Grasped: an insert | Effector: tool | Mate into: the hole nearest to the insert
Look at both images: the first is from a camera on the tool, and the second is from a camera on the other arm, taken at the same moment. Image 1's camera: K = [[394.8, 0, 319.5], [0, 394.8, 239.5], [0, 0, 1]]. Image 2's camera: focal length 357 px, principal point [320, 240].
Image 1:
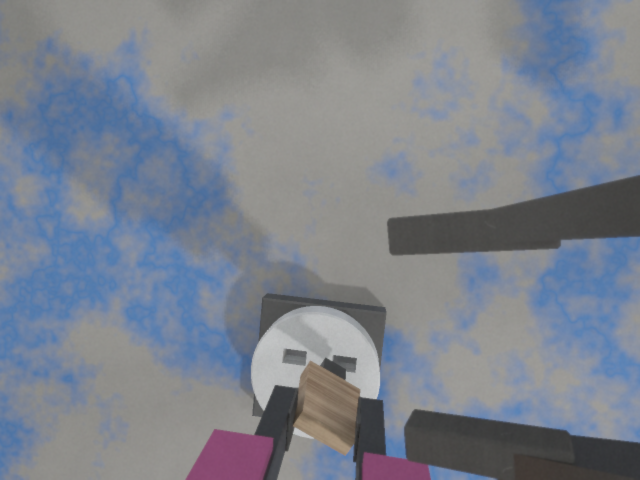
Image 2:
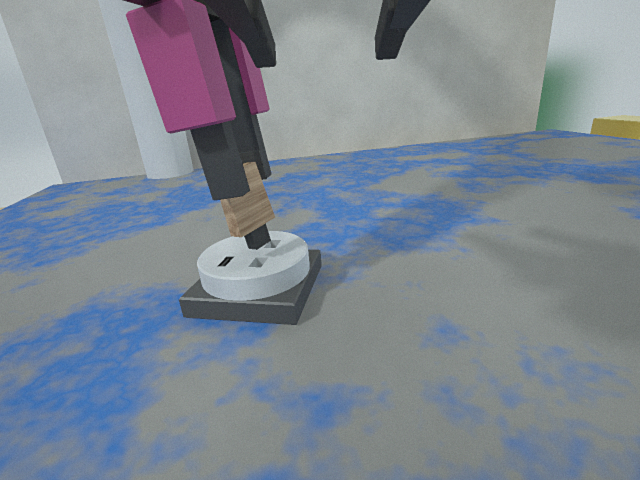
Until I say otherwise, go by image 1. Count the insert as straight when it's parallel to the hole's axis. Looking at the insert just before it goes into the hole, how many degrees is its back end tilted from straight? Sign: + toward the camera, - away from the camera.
-9°

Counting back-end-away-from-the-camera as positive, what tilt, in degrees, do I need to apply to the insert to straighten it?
-9 degrees

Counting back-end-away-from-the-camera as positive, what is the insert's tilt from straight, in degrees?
9 degrees

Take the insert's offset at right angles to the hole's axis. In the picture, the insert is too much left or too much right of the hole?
Too much left

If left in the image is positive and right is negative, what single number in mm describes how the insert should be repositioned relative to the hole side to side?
-5.3 mm

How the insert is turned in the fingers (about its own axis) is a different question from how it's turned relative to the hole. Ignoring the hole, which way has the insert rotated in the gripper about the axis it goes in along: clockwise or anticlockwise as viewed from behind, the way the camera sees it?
clockwise

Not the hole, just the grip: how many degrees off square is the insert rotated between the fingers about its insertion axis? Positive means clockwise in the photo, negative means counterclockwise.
26°

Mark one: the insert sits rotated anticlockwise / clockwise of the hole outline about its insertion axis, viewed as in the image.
clockwise

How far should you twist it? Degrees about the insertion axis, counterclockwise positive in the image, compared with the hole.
+26

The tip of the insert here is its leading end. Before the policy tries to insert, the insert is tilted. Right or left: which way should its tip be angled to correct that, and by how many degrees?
Right, 2 degrees

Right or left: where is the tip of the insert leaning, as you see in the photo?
left
